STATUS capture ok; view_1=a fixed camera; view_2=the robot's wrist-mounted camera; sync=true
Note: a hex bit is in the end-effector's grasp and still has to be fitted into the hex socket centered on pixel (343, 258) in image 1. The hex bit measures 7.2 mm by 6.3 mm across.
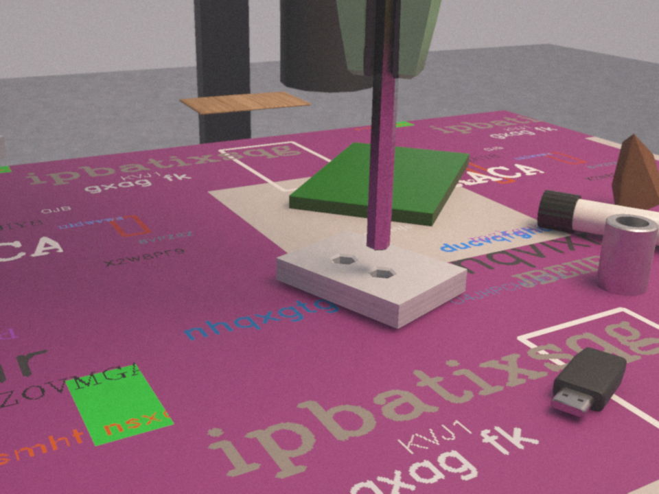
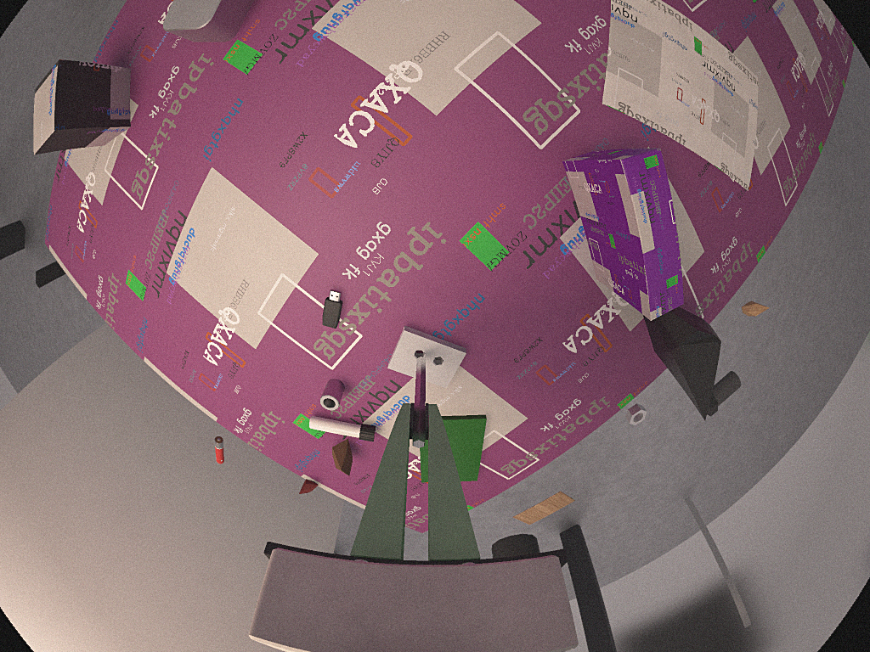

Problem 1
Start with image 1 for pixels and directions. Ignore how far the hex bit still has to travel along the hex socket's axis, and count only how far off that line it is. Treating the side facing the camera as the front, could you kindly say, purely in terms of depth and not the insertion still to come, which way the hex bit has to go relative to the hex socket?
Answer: Toward the back

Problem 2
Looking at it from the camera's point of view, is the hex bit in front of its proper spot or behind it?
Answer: front

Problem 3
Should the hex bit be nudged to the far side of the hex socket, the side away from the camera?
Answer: Yes

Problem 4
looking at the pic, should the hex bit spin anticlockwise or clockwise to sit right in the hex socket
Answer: clockwise

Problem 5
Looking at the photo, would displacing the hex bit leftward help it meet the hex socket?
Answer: Yes
